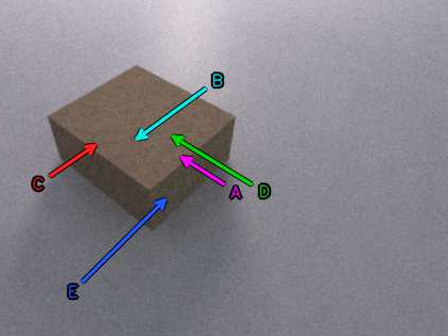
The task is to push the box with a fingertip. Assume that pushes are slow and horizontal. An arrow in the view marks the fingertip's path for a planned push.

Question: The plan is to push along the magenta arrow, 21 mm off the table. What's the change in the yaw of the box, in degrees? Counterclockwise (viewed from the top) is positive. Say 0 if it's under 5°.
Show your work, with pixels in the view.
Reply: The push goes from [223, 184] to [182, 157].
In the view, it goes mostly left.
The center of mass is at [143, 138]. Projected to the push's height, it's at [143, 132].
The push's line passes through the center of mass.
Pushing left, through the center of mass, slides it with almost no turn.
Answer: 0
